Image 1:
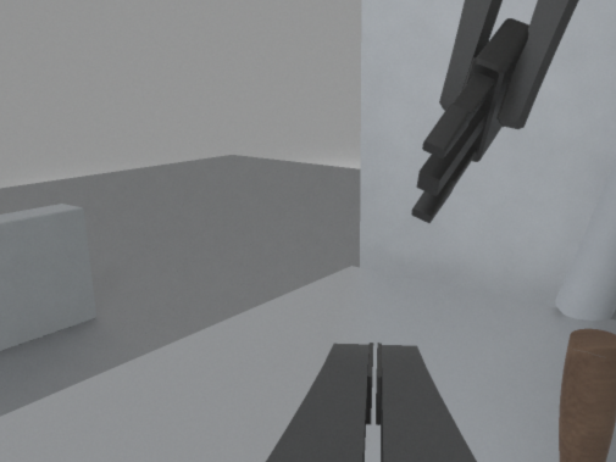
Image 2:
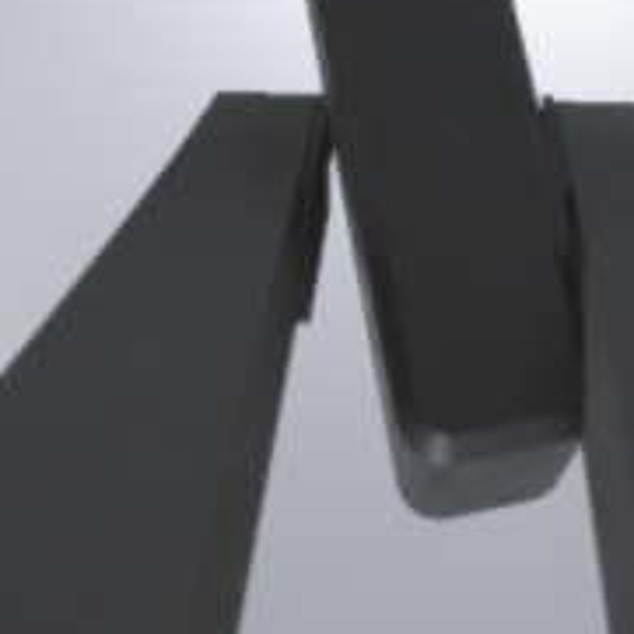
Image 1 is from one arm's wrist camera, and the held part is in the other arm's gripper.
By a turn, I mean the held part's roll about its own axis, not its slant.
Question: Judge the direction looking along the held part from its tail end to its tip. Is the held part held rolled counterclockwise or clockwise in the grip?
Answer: counterclockwise
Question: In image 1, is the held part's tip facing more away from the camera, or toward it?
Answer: toward
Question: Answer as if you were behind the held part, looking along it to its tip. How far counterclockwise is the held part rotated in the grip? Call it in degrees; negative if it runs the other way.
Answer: 13
